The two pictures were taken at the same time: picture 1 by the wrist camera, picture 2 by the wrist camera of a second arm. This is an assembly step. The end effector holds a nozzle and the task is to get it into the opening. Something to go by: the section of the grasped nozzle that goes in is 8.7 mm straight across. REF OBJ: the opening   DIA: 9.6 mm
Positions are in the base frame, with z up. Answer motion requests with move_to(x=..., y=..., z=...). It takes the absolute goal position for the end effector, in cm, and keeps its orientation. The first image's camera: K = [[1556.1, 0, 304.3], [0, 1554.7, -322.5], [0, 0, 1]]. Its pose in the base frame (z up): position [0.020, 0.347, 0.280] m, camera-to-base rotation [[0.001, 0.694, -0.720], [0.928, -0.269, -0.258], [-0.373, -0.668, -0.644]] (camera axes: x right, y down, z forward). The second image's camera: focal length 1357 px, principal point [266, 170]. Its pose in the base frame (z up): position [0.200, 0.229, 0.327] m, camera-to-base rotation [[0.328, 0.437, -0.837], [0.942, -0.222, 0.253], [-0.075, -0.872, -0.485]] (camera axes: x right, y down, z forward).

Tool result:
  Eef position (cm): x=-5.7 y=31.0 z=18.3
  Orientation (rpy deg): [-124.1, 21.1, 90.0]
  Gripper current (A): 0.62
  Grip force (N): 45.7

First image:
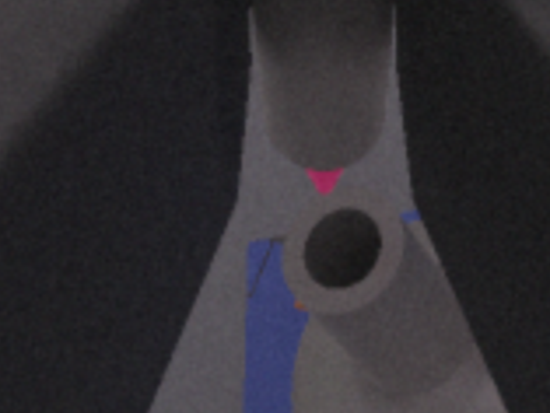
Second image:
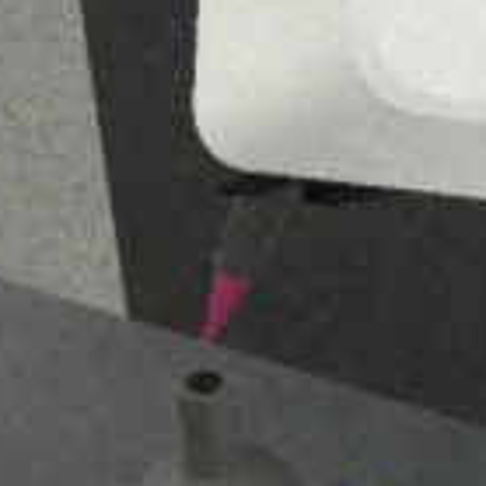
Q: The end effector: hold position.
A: move_to(x=-5.7, y=31.0, z=18.3)
